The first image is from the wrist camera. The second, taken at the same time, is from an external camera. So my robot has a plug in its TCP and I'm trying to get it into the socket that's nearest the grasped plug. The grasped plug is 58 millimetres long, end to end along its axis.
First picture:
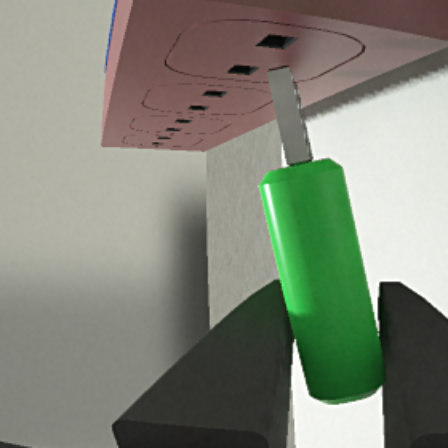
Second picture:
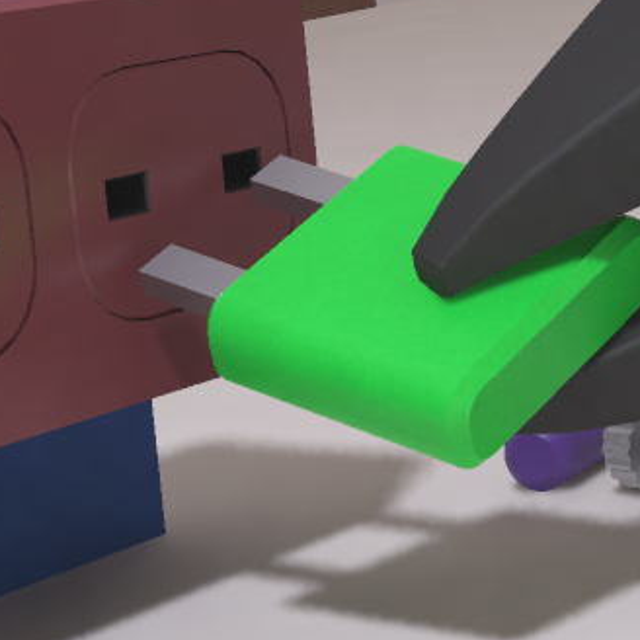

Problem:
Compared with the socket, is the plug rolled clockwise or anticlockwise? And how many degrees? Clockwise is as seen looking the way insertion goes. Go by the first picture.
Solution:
24 degrees anticlockwise

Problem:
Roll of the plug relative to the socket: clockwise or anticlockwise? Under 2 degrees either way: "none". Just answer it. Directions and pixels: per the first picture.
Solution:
anticlockwise

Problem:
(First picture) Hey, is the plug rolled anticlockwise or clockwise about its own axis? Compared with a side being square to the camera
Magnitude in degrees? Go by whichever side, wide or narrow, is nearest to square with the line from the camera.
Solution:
3 degrees anticlockwise

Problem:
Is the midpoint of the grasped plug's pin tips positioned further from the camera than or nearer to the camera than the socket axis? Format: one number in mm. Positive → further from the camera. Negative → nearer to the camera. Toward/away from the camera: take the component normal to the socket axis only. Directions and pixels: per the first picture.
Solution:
2

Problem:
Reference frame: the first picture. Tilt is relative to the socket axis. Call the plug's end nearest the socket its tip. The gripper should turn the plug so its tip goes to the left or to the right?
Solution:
So the tip goes to the right.

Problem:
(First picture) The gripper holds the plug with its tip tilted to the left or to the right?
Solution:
The tip is tilted to the left.

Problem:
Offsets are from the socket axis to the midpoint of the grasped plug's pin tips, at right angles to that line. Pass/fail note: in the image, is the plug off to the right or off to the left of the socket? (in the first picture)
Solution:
Off to the right

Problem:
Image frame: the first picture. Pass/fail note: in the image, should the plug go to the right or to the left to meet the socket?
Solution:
To the left

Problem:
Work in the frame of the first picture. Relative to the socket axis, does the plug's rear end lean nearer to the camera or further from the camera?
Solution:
further

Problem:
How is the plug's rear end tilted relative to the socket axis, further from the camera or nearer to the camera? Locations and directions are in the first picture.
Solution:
further
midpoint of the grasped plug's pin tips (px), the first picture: (283, 77)
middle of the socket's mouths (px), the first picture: (258, 57)
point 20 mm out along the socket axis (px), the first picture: (254, 160)
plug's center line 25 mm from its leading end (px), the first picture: (311, 203)
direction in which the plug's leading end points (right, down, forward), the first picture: [-0.21, -0.97, -0.08]
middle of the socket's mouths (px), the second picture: (186, 182)
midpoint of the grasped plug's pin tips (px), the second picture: (211, 222)
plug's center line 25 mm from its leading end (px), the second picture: (356, 272)
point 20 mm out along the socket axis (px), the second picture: (301, 183)
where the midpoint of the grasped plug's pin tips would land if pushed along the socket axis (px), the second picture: (191, 221)
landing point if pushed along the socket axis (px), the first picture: (284, 60)

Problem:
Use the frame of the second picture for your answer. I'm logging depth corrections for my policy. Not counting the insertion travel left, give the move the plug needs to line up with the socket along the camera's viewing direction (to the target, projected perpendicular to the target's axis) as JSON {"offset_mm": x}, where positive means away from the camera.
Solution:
{"offset_mm": -1}

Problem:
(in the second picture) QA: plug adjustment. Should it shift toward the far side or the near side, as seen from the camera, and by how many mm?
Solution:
Near side, 1 mm
